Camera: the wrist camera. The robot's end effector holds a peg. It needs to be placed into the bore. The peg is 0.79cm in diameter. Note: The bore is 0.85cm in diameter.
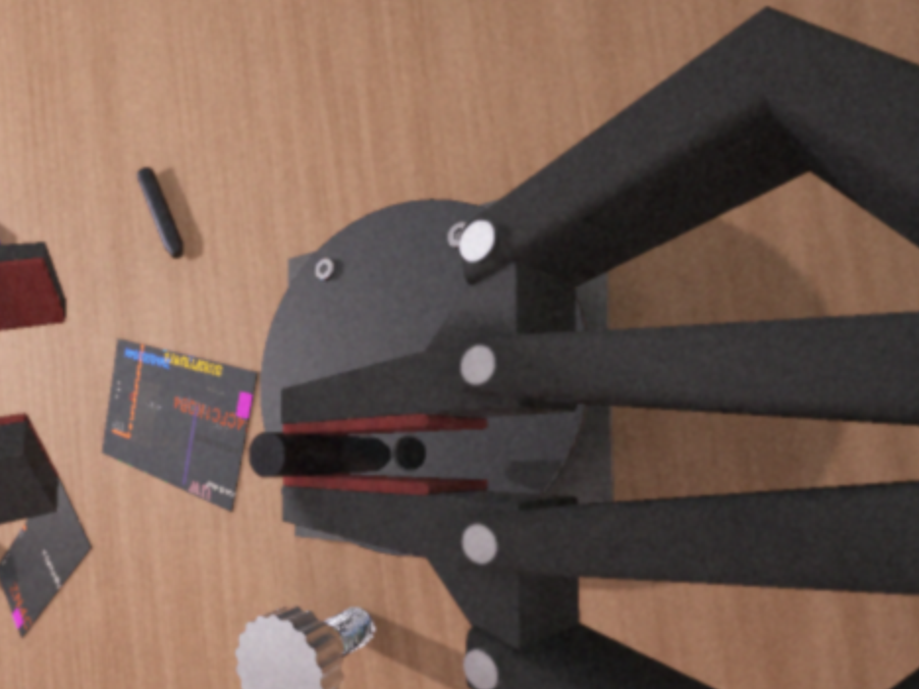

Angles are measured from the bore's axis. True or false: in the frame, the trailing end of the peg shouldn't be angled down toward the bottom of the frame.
False
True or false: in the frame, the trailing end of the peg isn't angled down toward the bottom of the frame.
True
